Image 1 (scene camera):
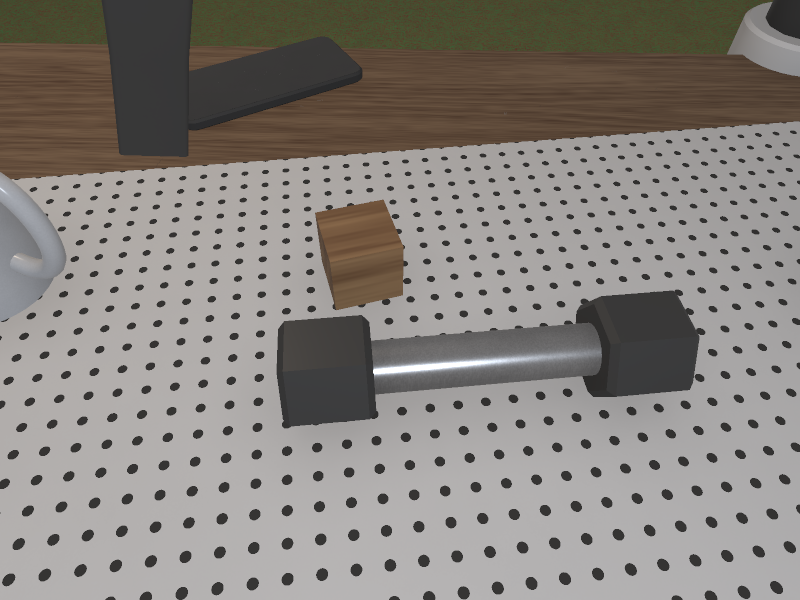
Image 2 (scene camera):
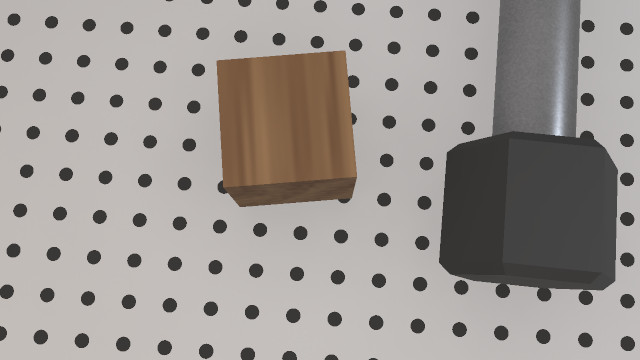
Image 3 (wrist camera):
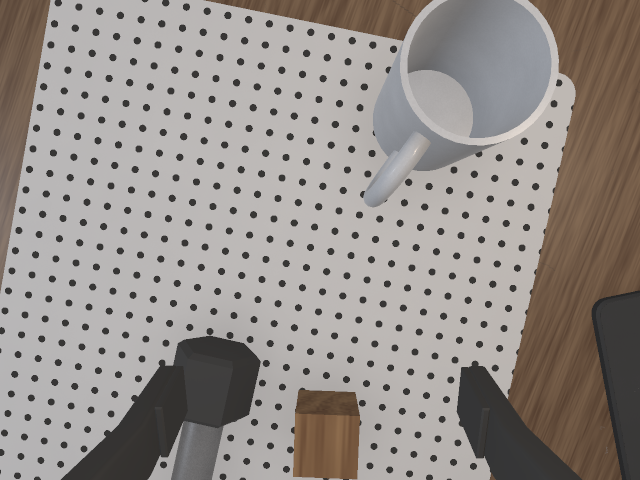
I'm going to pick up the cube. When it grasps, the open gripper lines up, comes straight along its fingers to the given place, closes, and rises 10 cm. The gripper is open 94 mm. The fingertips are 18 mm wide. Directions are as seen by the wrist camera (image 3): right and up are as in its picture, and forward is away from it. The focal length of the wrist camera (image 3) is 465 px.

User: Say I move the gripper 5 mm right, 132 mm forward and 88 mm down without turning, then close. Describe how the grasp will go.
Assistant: It's held firmly, and lifts cleanly.

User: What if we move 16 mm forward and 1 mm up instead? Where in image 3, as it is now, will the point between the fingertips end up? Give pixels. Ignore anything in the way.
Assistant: [321, 372]

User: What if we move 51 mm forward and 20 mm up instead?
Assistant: [321, 309]
